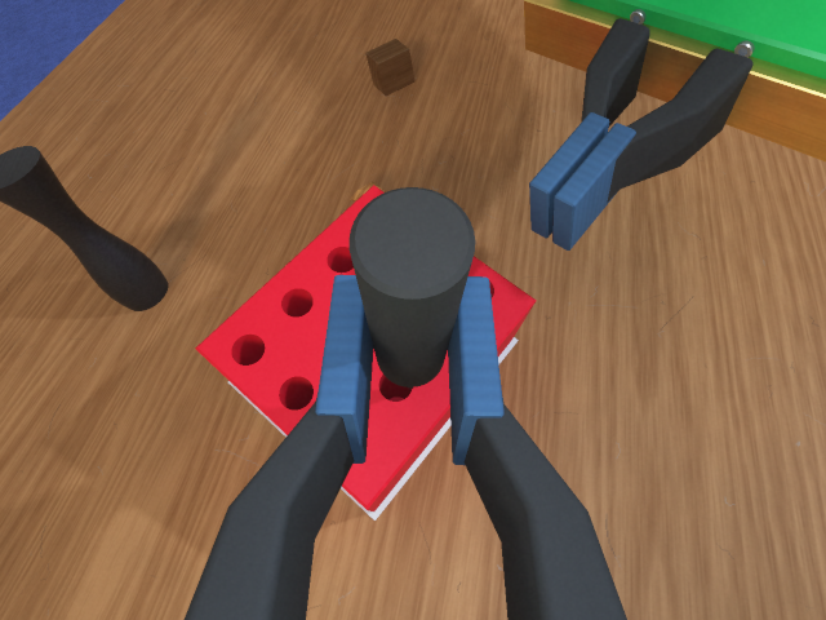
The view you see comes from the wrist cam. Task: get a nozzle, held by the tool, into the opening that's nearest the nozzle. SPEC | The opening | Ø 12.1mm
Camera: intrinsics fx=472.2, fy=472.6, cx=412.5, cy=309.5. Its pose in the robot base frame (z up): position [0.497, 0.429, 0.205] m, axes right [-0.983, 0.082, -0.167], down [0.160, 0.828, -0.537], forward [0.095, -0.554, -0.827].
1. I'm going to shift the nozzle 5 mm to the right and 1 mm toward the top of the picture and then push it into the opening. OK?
Not yet. That move goes the wrong way. Tilt the nozzle's tail end 3° toward the top of the picture, pivoting on its tip. Move the nozzle 5 mm to the left and 1 mm toward the top of the picture. Then slide it straight in.
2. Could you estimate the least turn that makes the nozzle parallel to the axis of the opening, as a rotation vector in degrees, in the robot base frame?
[3, -1, 1]
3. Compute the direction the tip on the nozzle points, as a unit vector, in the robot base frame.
[0.15, -0.23, -0.96]
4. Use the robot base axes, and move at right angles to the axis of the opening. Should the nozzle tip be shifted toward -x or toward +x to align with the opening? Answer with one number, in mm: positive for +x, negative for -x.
5
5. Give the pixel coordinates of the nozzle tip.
(410, 386)
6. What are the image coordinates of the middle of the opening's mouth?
(395, 384)
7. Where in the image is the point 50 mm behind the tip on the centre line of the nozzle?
(410, 347)
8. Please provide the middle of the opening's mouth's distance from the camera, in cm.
17.2 cm
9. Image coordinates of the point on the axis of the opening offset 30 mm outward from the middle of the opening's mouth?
(394, 359)
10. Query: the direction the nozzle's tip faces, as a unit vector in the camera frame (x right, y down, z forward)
[-0.01, 0.35, 0.94]
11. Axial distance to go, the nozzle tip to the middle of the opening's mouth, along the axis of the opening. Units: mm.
Hard to tell when looking along the axis: about 0 to 5 mm. A side view would help.
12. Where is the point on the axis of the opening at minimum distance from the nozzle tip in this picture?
(395, 384)
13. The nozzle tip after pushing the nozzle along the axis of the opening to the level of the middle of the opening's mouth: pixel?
(410, 386)
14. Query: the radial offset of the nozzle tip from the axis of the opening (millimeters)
5 mm
